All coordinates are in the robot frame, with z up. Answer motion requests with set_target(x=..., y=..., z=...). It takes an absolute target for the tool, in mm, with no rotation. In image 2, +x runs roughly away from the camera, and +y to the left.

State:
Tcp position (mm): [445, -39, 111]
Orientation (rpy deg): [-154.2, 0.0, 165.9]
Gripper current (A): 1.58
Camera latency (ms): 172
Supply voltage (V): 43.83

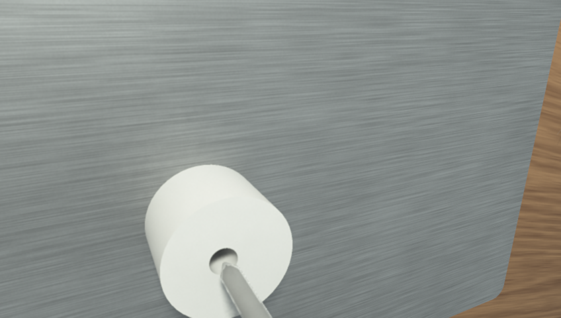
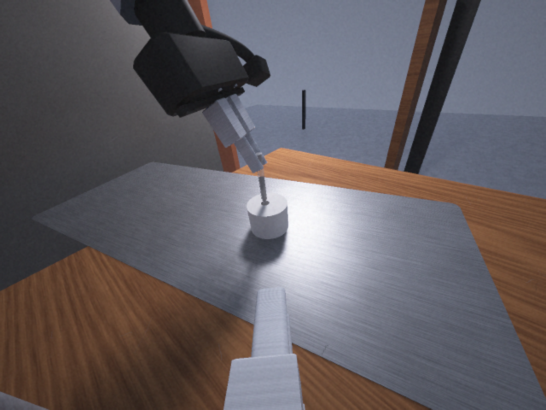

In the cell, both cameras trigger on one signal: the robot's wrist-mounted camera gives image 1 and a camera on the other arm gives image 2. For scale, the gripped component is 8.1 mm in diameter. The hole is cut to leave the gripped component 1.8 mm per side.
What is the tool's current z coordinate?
111
